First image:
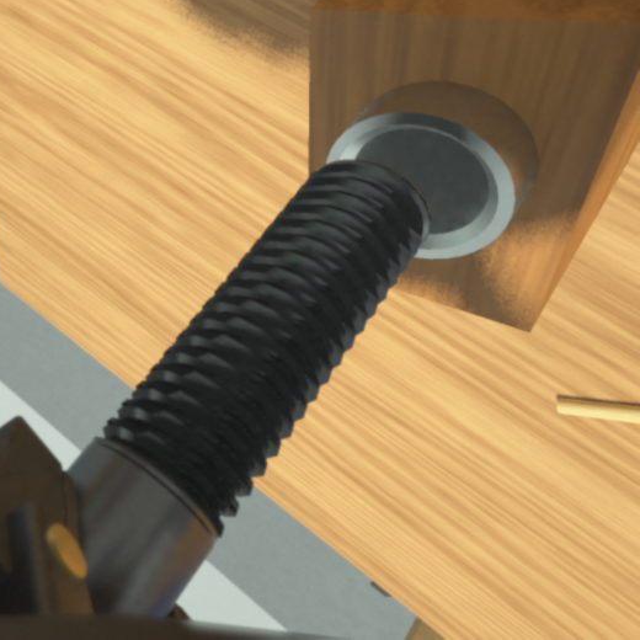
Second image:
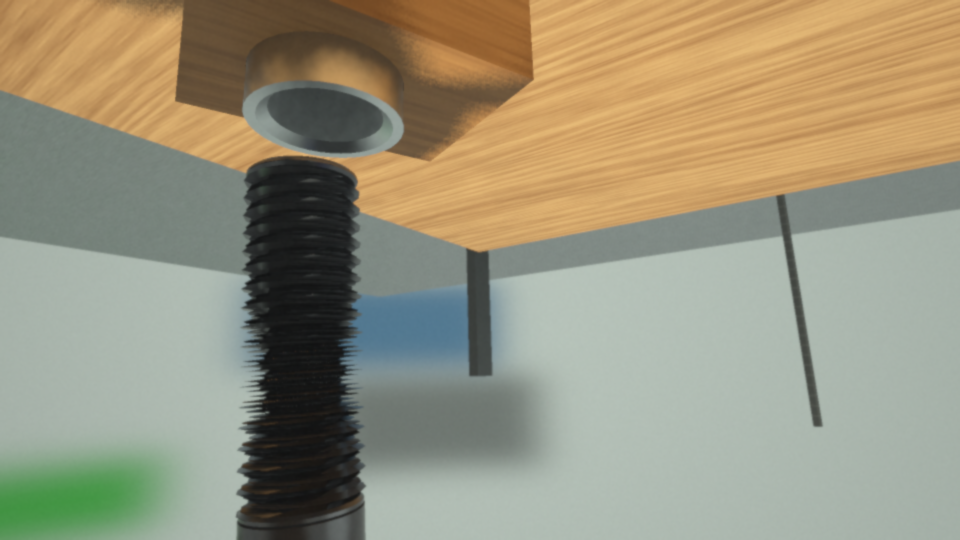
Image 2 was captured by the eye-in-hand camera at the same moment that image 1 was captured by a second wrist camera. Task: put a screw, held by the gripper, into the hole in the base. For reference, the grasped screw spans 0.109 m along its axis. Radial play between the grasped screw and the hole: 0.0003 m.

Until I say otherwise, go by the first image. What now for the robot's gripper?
Swing the screw's tail end 2 degrees towards the camera, pivoting on its tip. Move the screw 3.7 mm right and 1.7 mm away from the camera. Then slide it straight in.
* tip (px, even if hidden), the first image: (365, 208)
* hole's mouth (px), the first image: (410, 190)
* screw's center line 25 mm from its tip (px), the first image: (281, 318)
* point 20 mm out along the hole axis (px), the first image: (350, 268)
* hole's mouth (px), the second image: (326, 124)
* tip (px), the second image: (303, 176)
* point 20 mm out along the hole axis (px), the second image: (322, 228)
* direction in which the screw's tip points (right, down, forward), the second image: [-0.07, -0.98, 0.19]
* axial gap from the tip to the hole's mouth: 9.8 mm
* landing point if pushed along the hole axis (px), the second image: (306, 127)
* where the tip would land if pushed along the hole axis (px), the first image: (394, 171)
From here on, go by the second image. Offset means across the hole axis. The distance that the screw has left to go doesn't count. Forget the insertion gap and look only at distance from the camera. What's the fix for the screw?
Move it toward the camera.
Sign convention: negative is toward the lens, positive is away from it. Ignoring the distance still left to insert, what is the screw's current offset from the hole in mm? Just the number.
2.0
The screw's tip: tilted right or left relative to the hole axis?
left
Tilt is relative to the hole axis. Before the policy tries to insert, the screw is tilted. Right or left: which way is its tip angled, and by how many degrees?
Left, 2 degrees
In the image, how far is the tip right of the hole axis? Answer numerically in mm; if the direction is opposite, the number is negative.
-3.6
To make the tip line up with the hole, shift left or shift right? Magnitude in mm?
3.6 mm right
